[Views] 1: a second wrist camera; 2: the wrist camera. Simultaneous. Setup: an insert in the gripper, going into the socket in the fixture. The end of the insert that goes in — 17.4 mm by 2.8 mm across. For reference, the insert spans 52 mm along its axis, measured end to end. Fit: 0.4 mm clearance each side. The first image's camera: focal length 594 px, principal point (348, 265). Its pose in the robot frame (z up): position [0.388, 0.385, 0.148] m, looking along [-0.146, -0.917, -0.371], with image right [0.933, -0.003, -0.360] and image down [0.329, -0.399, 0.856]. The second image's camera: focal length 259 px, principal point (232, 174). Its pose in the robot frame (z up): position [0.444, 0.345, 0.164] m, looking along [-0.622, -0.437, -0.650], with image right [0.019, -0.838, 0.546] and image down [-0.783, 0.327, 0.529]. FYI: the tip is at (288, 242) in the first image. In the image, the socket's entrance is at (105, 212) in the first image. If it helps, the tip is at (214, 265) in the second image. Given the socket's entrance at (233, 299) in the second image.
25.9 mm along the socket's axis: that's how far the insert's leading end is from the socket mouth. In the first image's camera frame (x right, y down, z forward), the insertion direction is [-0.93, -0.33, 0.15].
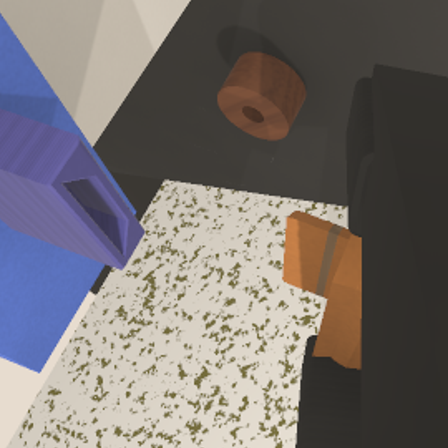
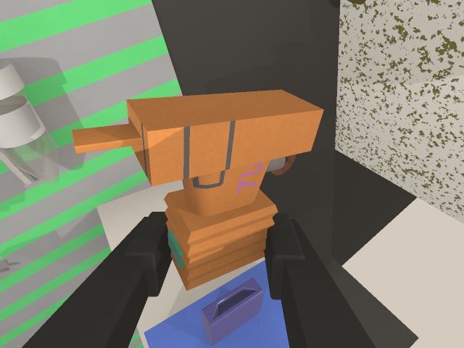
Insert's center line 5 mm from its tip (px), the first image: (329, 257)
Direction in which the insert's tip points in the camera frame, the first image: [-0.93, -0.36, 0.03]
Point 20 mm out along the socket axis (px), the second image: (234, 270)
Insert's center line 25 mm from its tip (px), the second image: (221, 205)
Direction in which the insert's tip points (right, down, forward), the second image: [-0.11, 0.83, 0.55]
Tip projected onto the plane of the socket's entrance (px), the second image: (216, 304)
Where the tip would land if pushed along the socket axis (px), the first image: (93, 173)
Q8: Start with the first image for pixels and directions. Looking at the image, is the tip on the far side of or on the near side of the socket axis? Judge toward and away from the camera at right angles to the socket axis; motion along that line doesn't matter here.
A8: Near side
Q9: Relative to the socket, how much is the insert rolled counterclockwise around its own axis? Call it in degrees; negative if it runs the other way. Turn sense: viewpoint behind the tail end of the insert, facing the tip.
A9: -3.2
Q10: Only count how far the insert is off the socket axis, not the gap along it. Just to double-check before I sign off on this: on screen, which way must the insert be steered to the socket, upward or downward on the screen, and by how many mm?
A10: Downward, 4.1 mm
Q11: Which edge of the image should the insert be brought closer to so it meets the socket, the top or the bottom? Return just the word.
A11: bottom
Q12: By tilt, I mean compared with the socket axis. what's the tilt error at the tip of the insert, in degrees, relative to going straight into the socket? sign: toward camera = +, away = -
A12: +6.8°
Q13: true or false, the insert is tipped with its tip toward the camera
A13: true
